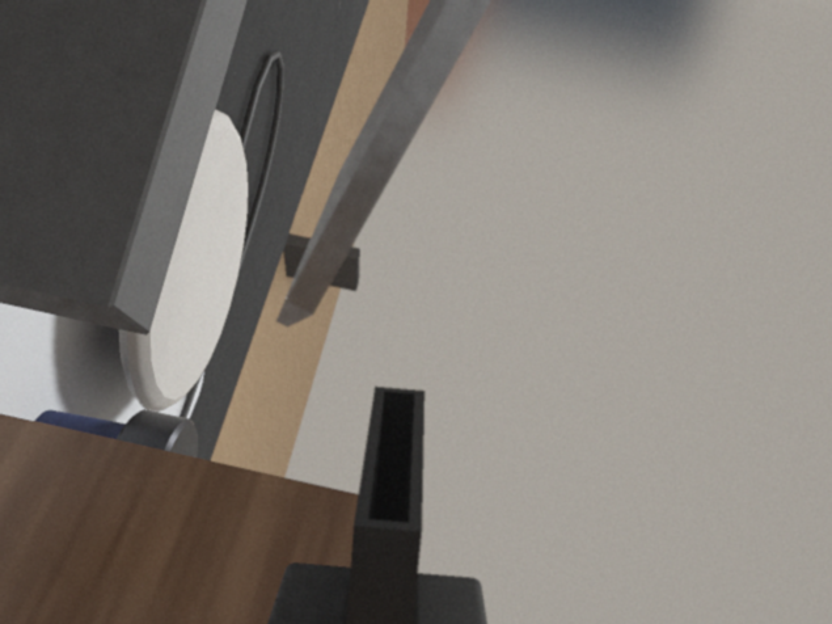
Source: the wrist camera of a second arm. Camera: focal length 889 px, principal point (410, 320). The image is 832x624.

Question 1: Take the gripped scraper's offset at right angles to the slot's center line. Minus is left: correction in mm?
11.3 mm
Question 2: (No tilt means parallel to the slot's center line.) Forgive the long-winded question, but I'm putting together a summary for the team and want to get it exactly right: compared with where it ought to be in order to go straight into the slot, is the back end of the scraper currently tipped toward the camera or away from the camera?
Toward
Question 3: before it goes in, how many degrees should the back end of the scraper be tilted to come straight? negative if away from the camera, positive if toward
-14°
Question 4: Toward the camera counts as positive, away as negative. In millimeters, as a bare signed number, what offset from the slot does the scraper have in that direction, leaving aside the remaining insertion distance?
5.6
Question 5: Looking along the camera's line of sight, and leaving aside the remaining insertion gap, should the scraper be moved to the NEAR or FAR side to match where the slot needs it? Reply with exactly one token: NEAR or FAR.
FAR
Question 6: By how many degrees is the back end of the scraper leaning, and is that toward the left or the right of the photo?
23°, toward the right.
